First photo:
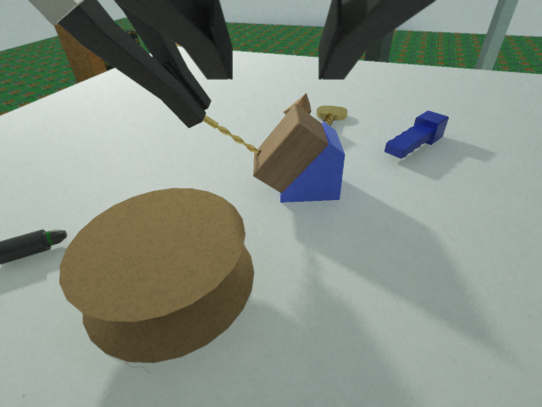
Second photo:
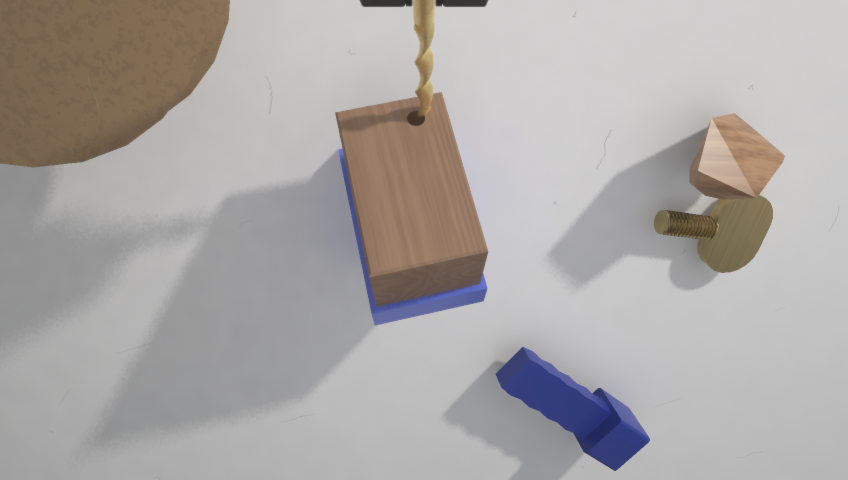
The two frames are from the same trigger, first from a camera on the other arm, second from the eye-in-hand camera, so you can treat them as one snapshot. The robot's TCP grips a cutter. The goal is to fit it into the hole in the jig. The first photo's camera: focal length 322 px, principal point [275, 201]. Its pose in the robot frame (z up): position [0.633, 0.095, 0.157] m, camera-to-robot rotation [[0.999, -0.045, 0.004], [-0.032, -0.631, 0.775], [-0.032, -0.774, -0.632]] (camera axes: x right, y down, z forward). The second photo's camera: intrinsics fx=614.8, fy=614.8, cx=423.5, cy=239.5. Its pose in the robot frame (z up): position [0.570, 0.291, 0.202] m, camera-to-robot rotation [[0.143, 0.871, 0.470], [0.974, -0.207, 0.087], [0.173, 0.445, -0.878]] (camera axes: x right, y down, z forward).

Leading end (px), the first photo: [257, 152]
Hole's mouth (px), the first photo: [259, 152]
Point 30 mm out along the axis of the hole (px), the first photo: [225, 131]
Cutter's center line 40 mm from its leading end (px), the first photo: [213, 123]
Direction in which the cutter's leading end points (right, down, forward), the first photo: [0.79, 0.46, 0.41]
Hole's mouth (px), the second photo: [416, 118]
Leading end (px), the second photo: [423, 111]
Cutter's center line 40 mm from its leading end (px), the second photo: [423, 10]
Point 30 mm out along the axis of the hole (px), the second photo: [414, 47]
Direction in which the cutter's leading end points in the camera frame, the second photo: [0.00, 0.39, 0.92]
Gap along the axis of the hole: 0 mm
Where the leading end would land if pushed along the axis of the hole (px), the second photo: [423, 111]
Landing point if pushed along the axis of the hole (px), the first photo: [257, 152]
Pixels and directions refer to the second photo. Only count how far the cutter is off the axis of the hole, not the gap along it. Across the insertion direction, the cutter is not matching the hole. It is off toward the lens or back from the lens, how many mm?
Back from the lens, 2 mm.
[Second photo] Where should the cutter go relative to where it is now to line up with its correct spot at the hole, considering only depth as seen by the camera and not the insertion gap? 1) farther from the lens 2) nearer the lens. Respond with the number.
2
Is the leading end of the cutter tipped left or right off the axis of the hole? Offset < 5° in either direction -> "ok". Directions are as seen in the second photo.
ok
